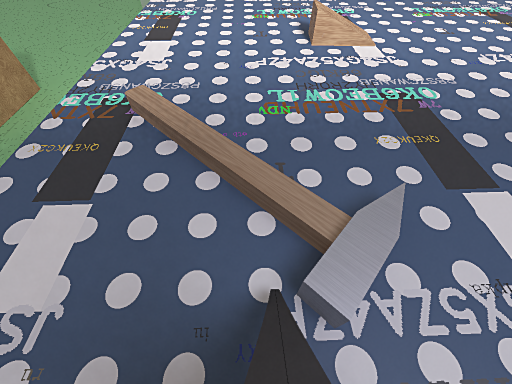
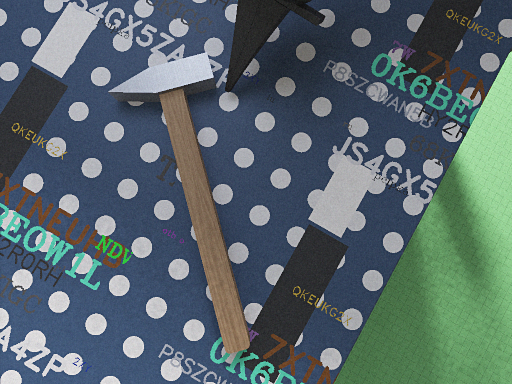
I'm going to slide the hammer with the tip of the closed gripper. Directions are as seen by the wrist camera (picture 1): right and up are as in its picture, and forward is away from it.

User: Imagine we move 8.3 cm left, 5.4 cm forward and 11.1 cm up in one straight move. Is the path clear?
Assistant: Yes.

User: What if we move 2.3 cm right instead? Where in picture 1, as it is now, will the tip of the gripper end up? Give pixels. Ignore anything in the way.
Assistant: [316, 293]

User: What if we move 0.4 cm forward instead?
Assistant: [274, 289]

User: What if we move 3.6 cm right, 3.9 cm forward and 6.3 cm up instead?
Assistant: [319, 184]

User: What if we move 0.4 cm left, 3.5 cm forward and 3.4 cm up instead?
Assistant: [264, 225]
